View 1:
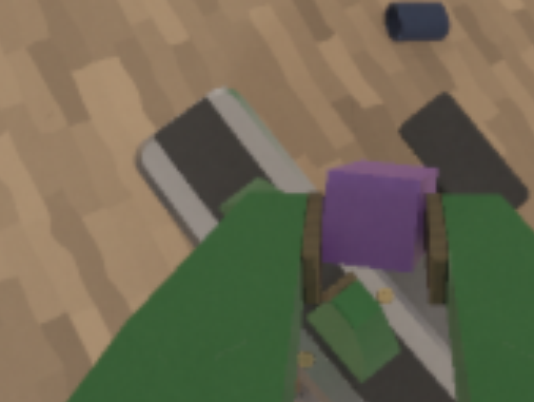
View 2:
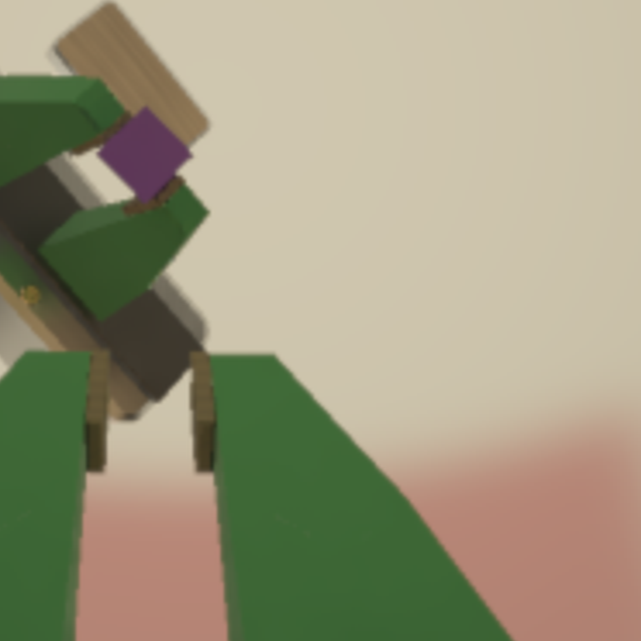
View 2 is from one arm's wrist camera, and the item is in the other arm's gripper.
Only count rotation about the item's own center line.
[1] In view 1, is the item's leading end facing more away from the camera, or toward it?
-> away
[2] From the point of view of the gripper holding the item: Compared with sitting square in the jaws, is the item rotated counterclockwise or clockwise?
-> clockwise
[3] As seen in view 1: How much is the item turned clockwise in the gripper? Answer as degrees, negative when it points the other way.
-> 5
